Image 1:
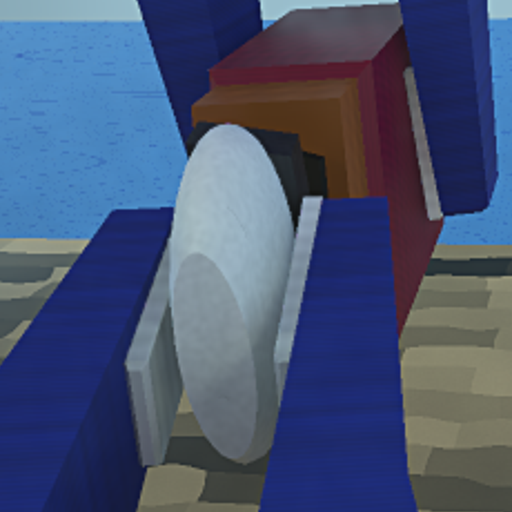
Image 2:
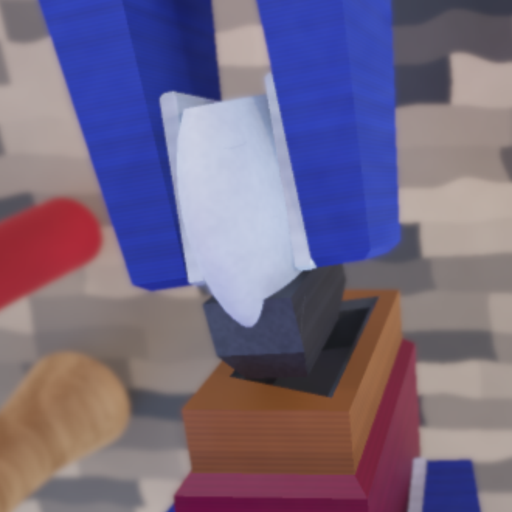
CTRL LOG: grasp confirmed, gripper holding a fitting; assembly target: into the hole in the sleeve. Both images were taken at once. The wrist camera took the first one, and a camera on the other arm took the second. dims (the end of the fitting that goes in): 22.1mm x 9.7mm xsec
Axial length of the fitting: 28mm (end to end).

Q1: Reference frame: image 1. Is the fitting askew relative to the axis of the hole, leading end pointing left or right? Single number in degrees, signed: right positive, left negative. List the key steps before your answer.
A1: Leading end at (271, 197)
20 mm back along its center line: (234, 301)
If it were straight, that would be at (195, 289)
The difference has a component of 37.7 px right
At about 10.94 px/mm, that's 37.7 / 10.94 = 3.4 mm
Its tail end leans asin(3.4 / 20) = 10° that way, so its leading end points left
Final answer: -10

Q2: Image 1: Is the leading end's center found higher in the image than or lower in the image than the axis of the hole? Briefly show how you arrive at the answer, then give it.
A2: Leading end at (271, 197), hole at (278, 237)
Gap along the axis ≈ 1.1 mm
Pushed straight in, it lands at (275, 192)
Its miss has a component of 45.0 px up in the image
Scale that way ≈ 9.04 px/mm
Offset = 45.0 / 9.04 = 5.0 mm
Final answer: higher

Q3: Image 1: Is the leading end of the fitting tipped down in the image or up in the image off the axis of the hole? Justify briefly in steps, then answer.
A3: Leading end at (271, 197)
20 mm back along its center line: (234, 301)
If it were straight, that would be at (195, 289)
The difference has a component of 11.4 px down in the image
At about 11.1 px/mm, that's 11.4 / 11.1 = 1.0 mm
Its tail end leans asin(1.0 / 20) = 3° that way, so its leading end points up in the image
Final answer: up

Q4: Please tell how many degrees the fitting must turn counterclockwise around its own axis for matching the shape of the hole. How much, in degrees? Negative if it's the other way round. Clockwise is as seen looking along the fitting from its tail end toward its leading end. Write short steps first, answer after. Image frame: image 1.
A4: Across its leading end, its midline runs from (239, 202) to (303, 191)
Matched to the hole, that would run from (238, 200) to (304, 193)
So it's rolled about 4° counterclockwise
Final answer: -4
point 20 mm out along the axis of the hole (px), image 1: (204, 338)
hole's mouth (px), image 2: (308, 339)
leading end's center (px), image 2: (293, 350)
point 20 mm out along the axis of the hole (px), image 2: (291, 174)
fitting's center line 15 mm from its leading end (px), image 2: (259, 220)
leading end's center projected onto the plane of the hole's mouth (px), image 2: (294, 360)

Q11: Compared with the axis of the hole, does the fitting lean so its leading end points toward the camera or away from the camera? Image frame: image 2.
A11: toward

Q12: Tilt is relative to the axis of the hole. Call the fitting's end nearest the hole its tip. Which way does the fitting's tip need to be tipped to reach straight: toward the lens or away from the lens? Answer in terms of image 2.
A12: Away from the lens, by 7°.
